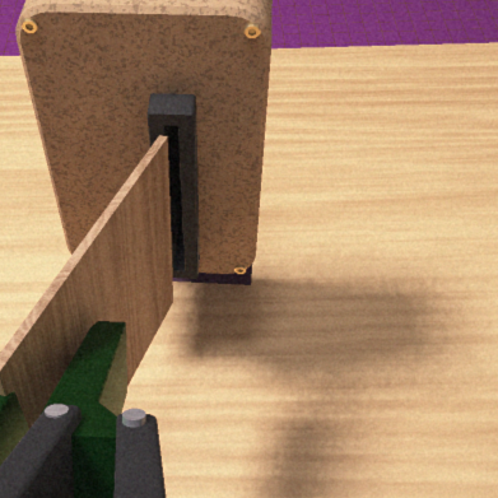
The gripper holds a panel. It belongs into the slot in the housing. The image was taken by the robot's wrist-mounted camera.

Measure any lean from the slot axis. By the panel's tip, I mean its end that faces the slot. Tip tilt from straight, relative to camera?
8° away from the camera.
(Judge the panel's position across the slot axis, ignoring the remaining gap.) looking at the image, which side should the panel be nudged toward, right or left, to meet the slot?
right
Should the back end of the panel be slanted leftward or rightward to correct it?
It should be slanted rightward.
